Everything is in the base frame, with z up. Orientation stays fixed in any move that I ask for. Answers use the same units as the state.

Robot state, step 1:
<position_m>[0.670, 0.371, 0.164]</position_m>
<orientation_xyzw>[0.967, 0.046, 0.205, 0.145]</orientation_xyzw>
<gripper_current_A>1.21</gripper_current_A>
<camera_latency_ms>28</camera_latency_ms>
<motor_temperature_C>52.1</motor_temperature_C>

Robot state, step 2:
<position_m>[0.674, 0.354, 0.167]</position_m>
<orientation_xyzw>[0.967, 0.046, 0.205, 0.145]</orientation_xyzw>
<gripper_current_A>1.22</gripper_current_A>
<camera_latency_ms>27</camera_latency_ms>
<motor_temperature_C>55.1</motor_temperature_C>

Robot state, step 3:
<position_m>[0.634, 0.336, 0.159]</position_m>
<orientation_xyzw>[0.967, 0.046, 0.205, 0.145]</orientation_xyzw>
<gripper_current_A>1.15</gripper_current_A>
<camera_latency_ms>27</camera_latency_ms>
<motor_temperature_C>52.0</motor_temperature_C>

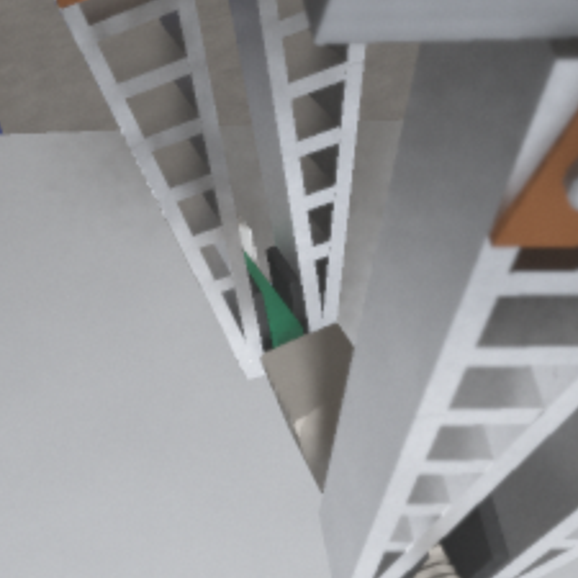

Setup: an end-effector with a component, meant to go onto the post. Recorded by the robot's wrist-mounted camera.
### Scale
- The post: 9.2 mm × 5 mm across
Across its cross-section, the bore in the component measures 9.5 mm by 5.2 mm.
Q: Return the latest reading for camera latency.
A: 27 ms
